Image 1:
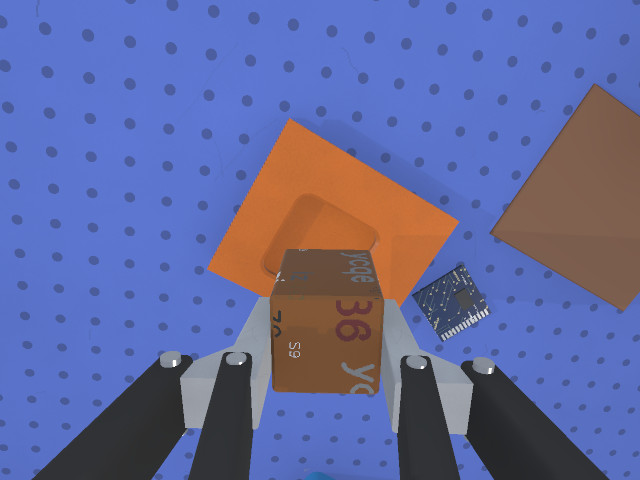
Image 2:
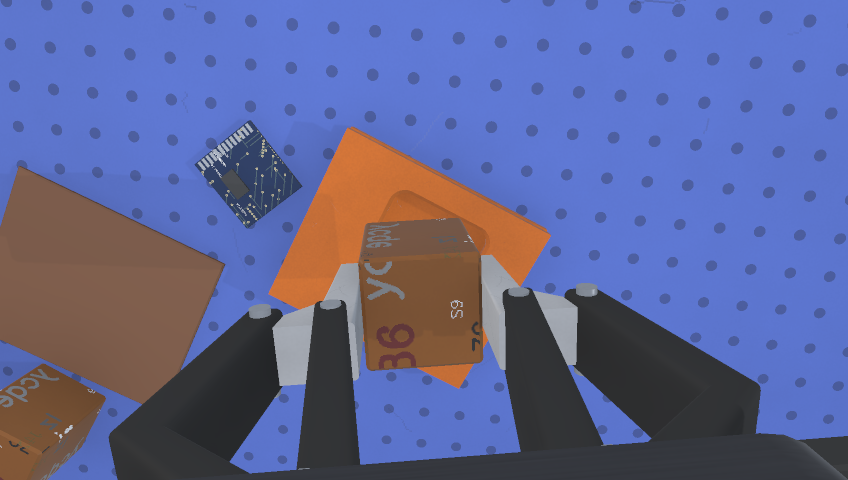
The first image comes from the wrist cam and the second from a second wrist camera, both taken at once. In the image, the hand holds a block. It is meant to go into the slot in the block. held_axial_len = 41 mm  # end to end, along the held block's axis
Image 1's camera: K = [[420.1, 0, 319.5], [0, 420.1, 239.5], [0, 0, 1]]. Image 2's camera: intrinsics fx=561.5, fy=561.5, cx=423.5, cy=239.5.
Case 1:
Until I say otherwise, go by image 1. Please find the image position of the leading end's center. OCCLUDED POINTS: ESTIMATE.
[327, 288]
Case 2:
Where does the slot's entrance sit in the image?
[320, 252]
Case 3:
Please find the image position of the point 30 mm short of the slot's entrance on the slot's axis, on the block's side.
[327, 280]
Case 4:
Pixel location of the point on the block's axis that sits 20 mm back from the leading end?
[326, 313]
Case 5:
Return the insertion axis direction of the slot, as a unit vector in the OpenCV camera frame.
[-0.08, -0.31, 0.95]
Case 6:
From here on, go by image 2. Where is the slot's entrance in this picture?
[421, 257]
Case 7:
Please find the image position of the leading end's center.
[415, 265]
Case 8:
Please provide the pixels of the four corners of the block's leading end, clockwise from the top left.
[367, 225], [458, 219], [460, 304], [374, 310]
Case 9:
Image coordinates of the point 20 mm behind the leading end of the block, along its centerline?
[418, 286]
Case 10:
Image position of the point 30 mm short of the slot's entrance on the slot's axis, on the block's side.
[416, 283]
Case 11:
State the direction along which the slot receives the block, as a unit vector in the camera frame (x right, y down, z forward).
[0.05, -0.24, 0.97]
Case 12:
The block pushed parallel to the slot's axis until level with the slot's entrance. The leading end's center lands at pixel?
[419, 245]
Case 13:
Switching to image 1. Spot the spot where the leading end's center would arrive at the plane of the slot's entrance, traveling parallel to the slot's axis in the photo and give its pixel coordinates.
[321, 262]
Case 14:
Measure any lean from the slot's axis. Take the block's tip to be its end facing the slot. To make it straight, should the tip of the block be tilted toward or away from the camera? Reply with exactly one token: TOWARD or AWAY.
TOWARD
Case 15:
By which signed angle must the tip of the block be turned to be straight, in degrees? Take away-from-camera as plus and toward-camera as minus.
-2°
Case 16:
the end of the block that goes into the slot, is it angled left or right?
right
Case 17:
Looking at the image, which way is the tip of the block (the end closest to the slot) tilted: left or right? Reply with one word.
right
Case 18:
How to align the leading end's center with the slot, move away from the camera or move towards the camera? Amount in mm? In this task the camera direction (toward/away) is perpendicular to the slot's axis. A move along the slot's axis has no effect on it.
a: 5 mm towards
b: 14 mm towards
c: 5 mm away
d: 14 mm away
a
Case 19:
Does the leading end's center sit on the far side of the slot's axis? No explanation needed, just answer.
yes
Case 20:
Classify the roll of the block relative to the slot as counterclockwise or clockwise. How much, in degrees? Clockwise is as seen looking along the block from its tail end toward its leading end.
30° counterclockwise
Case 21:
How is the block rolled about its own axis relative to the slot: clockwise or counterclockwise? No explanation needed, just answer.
counterclockwise
